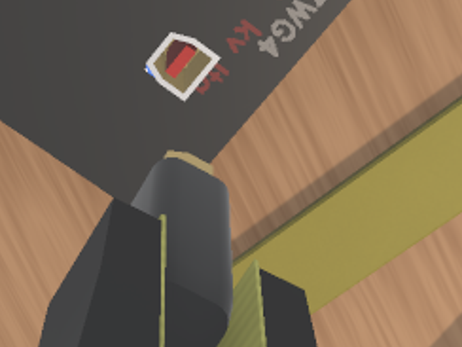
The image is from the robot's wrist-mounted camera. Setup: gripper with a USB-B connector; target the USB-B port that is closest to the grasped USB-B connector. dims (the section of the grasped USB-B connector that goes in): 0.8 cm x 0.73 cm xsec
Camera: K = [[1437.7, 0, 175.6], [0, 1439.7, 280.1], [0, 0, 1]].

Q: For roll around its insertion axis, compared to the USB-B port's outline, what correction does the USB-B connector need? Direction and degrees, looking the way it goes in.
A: Clockwise 8.1°
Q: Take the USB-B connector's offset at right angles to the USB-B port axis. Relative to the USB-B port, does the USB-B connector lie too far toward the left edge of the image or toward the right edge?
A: It lies too far toward the right edge.
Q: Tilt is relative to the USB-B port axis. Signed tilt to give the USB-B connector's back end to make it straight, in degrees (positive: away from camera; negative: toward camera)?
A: +5.8°
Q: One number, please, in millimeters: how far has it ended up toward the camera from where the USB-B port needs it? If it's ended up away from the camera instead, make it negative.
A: -2.0 mm
